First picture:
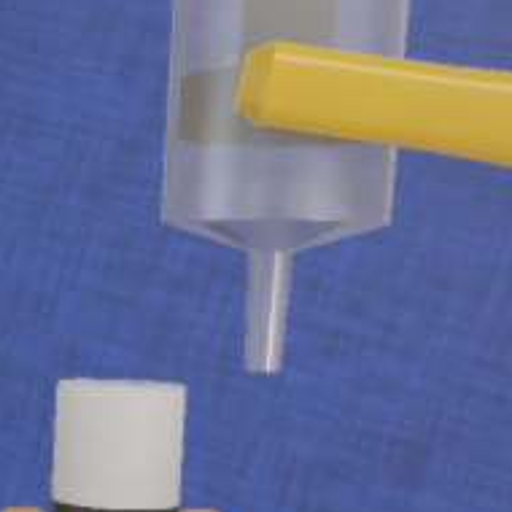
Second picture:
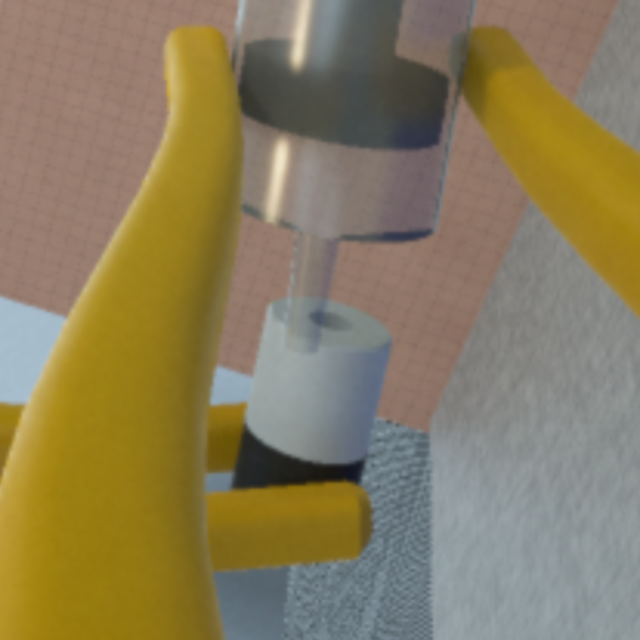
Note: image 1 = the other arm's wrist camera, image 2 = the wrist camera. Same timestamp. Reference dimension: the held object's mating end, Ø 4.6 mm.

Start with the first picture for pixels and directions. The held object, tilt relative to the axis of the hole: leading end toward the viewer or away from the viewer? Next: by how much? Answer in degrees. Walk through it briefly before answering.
If it were straight, the held object would be seen about 88° from end-on
It's seen about 85° from end-on
Its rear end leans 88 - 85 = 3° toward the viewer, so its leading end points away from the viewer
Final answer: 3° away

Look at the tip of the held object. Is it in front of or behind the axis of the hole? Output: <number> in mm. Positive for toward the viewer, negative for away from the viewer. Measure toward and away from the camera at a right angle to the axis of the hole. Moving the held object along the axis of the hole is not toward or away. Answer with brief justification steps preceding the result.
The first picture: leading end at (262, 370), hole at (121, 382)
The second picture: leading end at (300, 346), hole at (330, 321)
Let g be the gap along the axis, d the offset away from the first picture's camera, and s the offset to the right in the first picture
s ≈ 15.2 mm
In the first picture it looks 1.9 mm out along the axis: 1.0 g + 0.05 d = 1.9
In the second picture it looks -2.4 mm across the axis (right is positive): 0.99 d + 0.17 s = -2.4
Solving: g = 2.2 mm, d = -5.0 mm
Final answer: 5.0
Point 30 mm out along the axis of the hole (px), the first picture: (135, 115)
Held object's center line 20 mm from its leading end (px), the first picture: (275, 181)
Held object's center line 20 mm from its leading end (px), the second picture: (330, 162)
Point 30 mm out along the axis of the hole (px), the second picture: (384, 69)
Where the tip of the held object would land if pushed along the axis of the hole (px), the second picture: (296, 366)
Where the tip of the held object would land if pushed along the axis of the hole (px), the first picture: (261, 391)
